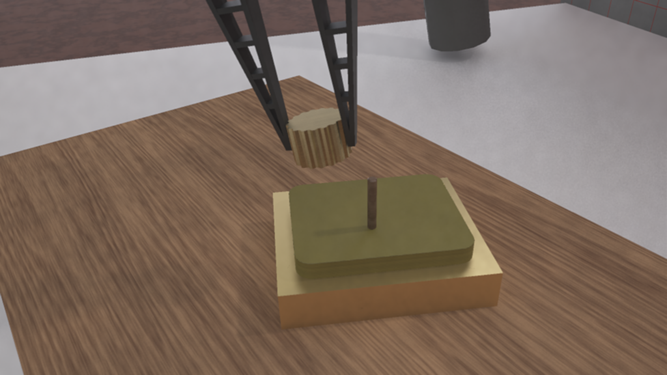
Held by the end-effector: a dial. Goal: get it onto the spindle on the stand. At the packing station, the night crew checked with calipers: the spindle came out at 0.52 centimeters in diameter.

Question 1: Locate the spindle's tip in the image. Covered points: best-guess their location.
(372, 178)

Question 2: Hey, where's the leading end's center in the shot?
(323, 155)

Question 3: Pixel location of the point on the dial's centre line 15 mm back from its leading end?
(317, 129)

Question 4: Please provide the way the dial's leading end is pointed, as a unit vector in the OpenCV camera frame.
[0.19, 0.87, 0.45]

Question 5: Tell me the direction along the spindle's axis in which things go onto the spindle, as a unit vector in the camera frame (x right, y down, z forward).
[0.03, 0.85, 0.53]

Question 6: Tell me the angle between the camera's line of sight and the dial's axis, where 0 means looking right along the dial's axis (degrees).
67

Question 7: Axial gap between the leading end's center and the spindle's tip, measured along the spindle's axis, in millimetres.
11 mm

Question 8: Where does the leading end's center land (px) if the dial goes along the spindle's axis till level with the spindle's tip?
(324, 173)

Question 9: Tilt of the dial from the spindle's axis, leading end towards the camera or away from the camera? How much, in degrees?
4 degrees towards

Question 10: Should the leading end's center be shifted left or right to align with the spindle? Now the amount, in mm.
26 mm right

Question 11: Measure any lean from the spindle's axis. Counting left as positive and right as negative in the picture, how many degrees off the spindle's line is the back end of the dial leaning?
9°

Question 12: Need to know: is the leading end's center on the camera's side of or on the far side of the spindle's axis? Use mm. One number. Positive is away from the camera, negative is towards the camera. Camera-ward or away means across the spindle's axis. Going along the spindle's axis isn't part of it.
+7

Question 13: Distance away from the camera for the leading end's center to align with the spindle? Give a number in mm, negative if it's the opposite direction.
-7
